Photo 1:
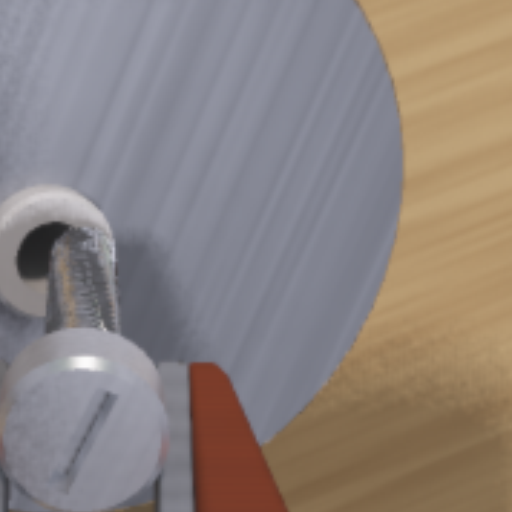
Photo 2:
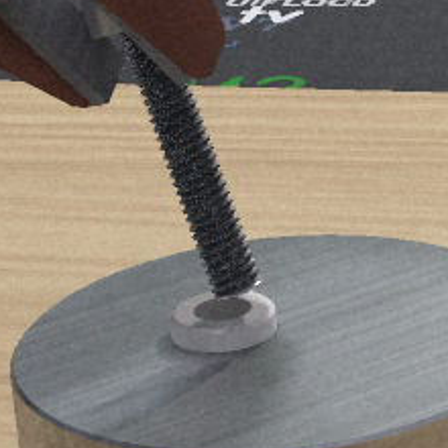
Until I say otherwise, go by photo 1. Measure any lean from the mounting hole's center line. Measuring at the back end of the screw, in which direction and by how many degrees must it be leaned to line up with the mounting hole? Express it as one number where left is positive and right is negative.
-18°

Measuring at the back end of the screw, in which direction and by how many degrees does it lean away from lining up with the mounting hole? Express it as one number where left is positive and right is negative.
+18°

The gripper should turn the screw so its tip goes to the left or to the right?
So the tip goes to the left.

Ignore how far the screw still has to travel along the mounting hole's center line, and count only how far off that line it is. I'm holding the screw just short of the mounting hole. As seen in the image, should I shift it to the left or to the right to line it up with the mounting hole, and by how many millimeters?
To the left, 1.8 mm
